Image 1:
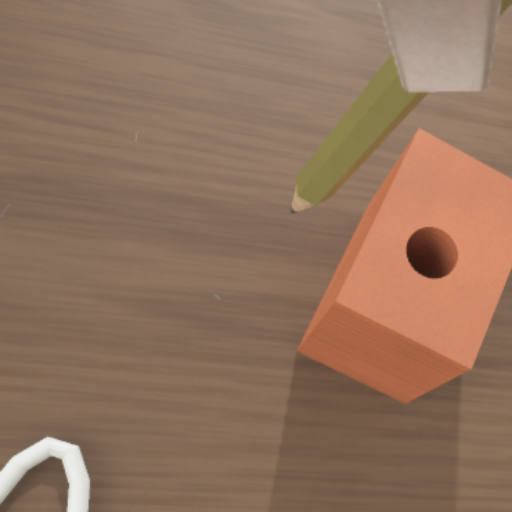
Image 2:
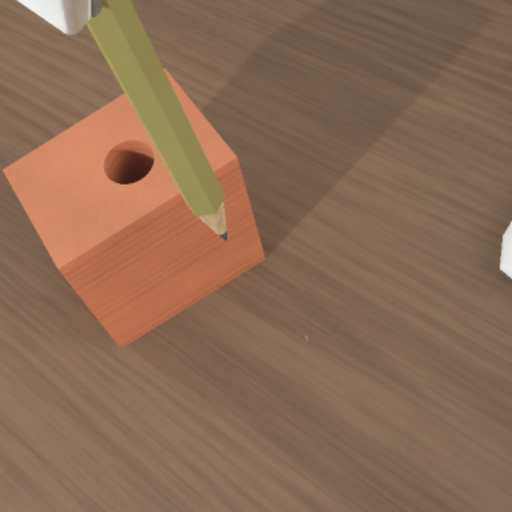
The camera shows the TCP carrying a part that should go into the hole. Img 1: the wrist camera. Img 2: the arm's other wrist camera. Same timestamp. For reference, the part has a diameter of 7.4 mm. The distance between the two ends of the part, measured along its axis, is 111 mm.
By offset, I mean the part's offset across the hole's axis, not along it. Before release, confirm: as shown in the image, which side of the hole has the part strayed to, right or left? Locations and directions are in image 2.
Right
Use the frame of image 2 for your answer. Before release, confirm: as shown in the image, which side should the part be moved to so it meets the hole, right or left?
Left
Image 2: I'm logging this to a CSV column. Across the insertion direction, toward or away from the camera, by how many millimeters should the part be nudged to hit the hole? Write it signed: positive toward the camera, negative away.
-27.5
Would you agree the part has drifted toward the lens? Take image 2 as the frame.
Yes
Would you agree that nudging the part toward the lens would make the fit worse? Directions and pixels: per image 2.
Yes
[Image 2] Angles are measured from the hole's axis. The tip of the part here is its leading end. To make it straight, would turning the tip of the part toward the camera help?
No
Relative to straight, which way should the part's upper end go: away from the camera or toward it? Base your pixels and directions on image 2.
Its upper end should go toward the camera.
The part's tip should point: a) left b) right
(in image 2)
a
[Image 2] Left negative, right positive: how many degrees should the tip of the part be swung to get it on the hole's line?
-4°
